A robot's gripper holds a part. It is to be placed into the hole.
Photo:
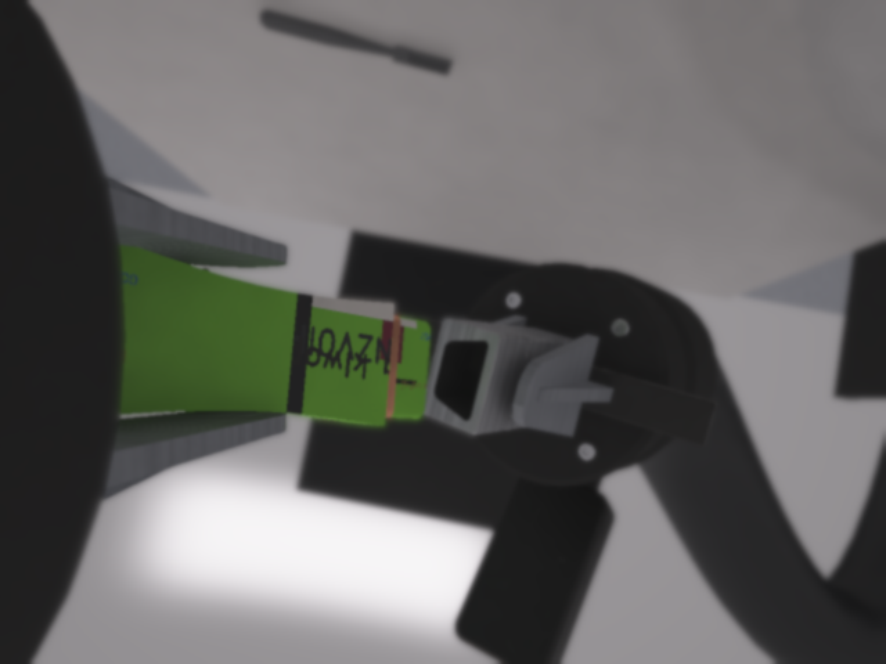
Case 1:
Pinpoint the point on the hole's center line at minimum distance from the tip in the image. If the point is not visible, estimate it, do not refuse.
[394, 375]
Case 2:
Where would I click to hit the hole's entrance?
[459, 375]
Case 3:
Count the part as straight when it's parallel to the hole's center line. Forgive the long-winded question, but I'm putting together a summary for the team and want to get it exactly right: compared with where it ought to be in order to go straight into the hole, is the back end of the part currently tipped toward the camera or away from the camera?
Away
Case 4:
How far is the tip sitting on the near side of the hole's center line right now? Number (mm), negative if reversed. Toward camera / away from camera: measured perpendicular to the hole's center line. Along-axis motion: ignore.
3.2
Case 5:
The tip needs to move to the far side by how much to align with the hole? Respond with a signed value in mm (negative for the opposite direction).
3.2
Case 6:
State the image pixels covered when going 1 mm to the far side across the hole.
3.7
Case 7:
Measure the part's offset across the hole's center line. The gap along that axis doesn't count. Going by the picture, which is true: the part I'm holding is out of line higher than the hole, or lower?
higher
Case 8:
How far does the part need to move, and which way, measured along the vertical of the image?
1.2 mm toward the bottom
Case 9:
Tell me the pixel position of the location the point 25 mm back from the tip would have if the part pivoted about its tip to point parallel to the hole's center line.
[317, 369]
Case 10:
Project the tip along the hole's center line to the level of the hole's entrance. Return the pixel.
[471, 369]
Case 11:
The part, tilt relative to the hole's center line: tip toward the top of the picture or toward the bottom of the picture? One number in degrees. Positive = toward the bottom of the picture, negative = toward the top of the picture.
4.8
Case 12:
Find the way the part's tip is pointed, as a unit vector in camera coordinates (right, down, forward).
[0.64, 0.13, 0.76]
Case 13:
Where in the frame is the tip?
[407, 369]
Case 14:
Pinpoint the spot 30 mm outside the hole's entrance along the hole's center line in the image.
[375, 376]
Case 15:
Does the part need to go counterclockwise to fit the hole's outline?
No
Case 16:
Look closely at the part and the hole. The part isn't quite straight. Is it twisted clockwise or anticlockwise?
anticlockwise
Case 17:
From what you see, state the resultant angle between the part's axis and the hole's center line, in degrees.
7.9°
